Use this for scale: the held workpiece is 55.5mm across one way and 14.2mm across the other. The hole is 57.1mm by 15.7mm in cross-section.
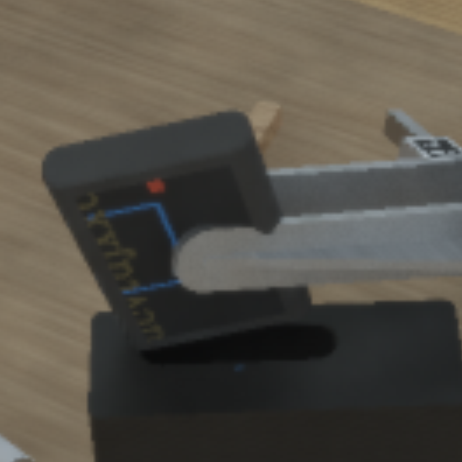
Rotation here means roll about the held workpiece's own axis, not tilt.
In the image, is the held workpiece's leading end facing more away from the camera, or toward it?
away

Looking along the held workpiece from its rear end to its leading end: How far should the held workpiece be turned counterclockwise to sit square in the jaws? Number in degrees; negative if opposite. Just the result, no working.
26
